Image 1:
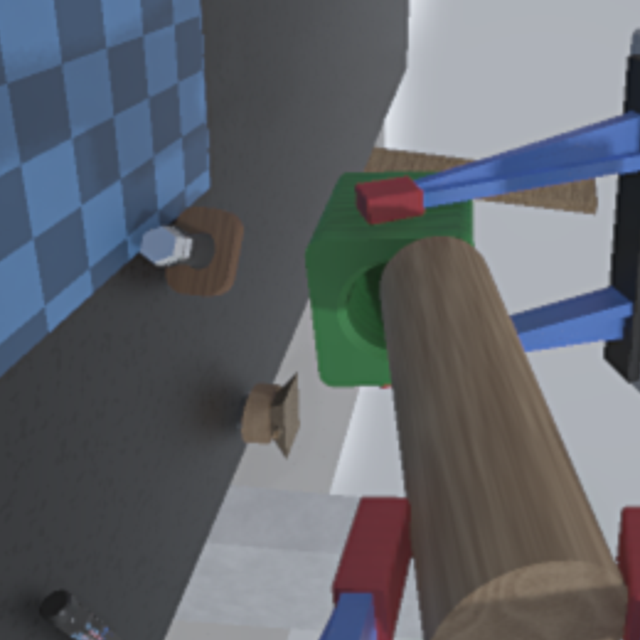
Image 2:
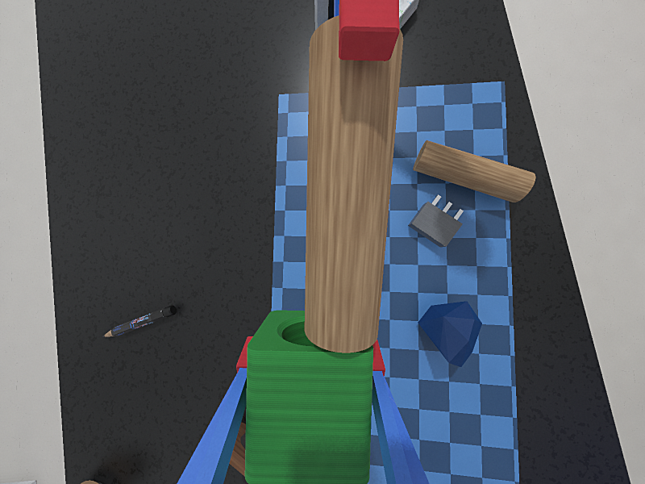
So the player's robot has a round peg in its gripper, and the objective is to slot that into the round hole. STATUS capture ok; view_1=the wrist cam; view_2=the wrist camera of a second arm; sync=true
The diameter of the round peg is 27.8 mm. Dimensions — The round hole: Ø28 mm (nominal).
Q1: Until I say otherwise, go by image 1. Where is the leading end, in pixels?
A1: [436, 286]

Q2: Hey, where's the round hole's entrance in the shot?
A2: [399, 311]

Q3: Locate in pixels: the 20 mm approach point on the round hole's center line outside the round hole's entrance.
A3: [392, 358]

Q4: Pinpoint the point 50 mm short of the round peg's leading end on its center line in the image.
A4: [472, 418]

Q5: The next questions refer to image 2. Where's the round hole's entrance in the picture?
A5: [315, 328]

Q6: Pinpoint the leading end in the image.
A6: [340, 328]

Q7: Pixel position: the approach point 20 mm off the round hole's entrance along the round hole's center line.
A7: [316, 281]

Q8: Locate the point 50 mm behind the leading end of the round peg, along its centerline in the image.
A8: [347, 195]

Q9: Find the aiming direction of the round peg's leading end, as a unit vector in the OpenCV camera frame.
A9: [-0.03, 0.98, 0.19]

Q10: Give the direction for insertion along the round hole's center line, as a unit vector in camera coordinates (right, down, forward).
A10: [-0.03, 1.00, 0.02]

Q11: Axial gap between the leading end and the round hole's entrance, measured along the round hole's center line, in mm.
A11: 4.2 mm

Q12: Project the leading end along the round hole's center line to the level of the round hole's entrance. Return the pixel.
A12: [340, 339]

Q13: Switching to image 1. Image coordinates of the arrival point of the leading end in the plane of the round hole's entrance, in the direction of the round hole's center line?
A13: [436, 277]

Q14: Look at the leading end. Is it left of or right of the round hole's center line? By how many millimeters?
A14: Right, 8.4 mm

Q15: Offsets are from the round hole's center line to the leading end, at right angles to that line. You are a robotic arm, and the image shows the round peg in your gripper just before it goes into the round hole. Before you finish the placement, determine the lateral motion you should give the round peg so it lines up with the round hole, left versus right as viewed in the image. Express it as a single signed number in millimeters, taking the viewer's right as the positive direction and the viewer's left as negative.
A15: -8.4 mm

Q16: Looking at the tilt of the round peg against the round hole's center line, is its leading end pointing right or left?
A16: Left

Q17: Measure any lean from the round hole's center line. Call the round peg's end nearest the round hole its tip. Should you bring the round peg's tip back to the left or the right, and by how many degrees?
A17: The right, 10°

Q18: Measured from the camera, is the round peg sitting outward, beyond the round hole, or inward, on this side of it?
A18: Inward

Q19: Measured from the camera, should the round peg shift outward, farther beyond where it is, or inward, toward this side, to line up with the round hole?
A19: Outward

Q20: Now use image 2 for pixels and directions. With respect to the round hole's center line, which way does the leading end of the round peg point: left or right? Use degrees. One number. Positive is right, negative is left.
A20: -1

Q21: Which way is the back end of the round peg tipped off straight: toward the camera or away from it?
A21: The back end is tipped toward the camera.

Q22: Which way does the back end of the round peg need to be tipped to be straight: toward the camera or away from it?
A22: The back end needs to be tipped away from the camera.
